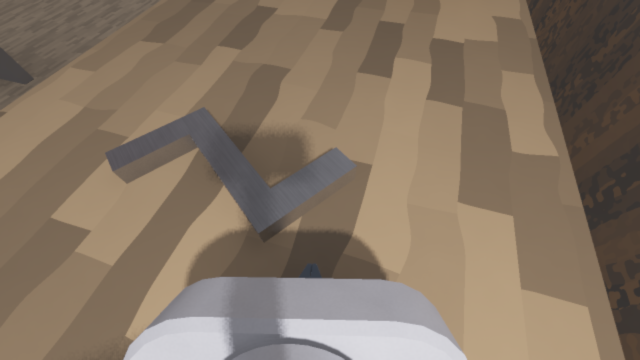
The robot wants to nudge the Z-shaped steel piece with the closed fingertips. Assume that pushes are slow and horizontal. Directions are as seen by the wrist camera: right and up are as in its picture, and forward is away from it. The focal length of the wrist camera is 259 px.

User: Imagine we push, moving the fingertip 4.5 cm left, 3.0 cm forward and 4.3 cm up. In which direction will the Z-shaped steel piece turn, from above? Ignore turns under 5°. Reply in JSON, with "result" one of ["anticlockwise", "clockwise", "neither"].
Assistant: {"result": "neither"}

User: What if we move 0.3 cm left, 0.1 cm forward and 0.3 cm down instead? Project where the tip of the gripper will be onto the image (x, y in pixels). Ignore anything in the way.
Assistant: [307, 271]
